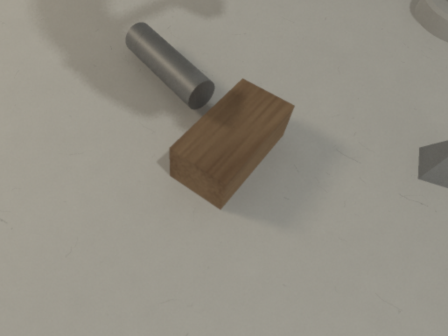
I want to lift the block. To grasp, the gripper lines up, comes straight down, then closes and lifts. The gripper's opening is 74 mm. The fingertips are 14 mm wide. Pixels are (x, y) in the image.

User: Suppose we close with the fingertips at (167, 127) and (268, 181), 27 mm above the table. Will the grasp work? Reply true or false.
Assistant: true
